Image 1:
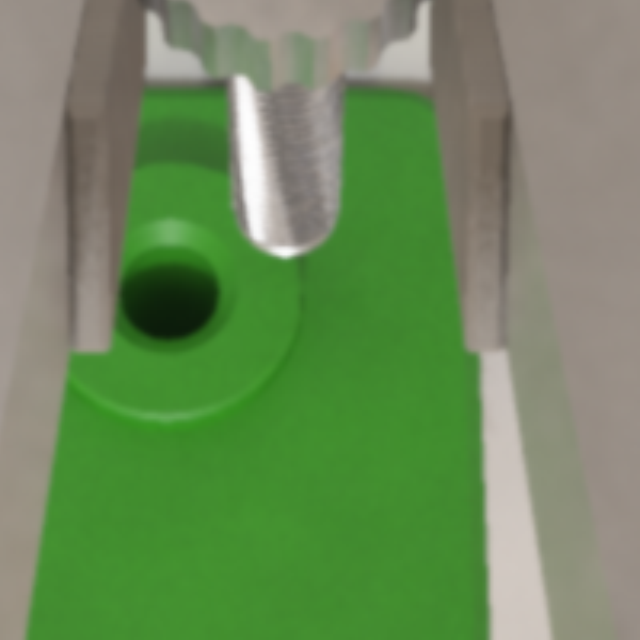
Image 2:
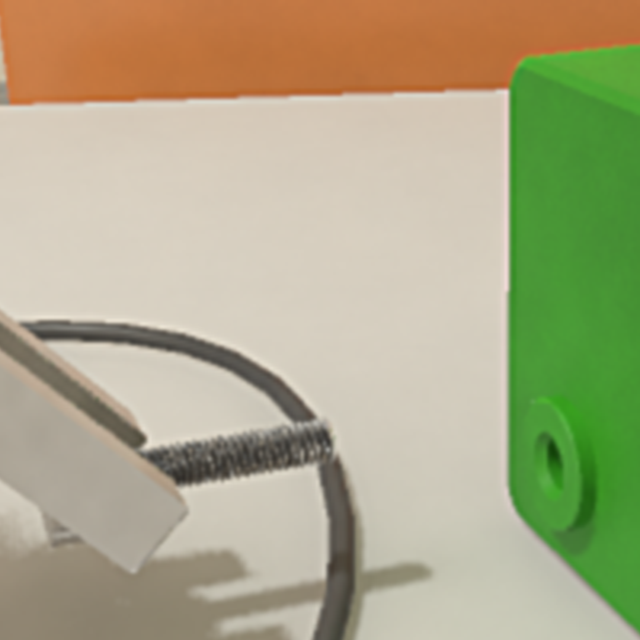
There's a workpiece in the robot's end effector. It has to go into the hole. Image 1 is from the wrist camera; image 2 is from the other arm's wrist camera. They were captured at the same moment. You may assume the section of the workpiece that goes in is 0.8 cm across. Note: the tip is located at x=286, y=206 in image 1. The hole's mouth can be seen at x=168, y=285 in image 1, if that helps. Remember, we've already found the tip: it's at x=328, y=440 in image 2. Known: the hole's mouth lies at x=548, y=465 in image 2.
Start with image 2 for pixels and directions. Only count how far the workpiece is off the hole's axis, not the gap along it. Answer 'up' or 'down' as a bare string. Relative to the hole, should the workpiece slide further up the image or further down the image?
down

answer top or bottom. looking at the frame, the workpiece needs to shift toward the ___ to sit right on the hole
bottom

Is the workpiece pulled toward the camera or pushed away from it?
pushed

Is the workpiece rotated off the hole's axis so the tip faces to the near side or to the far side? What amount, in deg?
0 degrees

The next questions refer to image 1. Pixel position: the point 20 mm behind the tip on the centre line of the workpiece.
x=286, y=95

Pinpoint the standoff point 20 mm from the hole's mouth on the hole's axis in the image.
x=159, y=198

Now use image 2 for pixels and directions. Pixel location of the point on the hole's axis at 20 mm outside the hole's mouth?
x=440, y=485

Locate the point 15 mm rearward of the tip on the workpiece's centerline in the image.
x=243, y=454

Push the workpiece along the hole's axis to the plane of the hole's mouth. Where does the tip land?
x=524, y=406

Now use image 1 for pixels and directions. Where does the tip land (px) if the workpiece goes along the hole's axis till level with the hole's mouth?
x=286, y=366

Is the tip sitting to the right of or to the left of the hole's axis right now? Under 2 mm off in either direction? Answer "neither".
right
